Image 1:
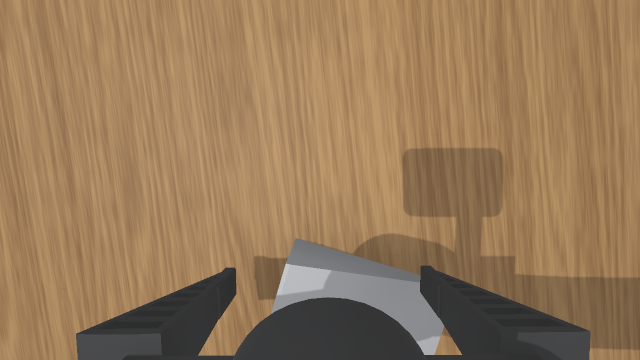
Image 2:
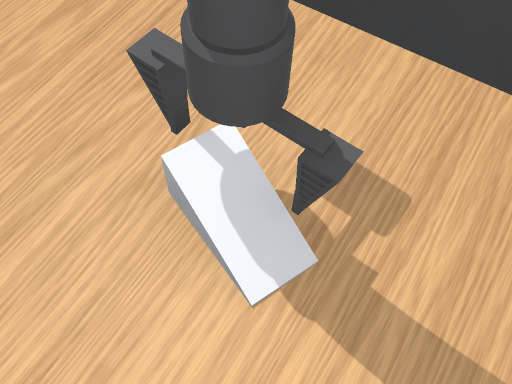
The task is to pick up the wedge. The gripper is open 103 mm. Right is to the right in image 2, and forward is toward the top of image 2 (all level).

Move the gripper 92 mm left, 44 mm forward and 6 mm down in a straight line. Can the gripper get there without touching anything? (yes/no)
no
